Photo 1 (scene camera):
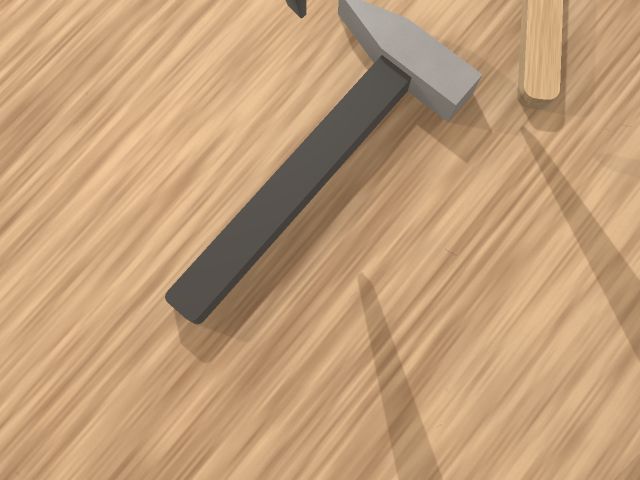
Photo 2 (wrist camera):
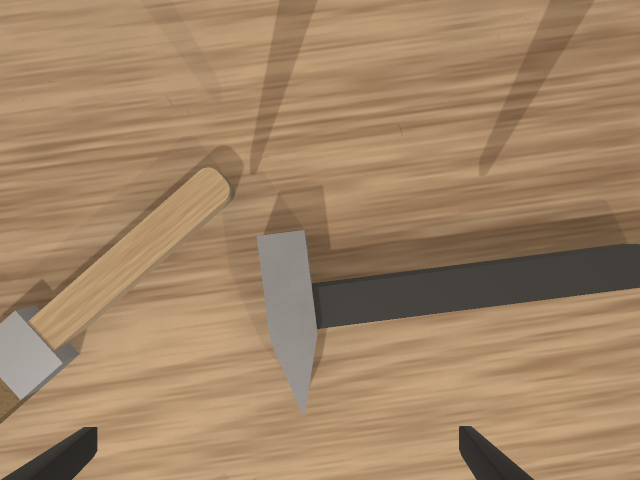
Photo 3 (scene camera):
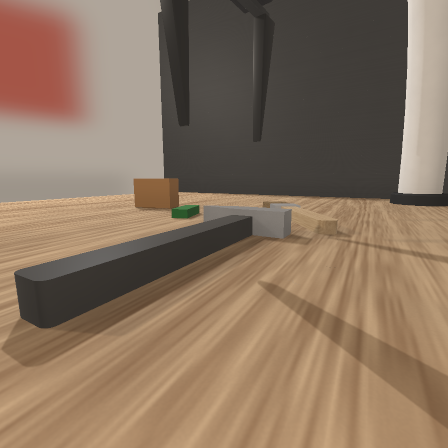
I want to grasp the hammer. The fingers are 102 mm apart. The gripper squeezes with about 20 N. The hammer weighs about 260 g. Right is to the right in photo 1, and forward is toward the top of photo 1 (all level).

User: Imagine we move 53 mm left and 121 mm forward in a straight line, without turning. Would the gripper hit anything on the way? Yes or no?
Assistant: No
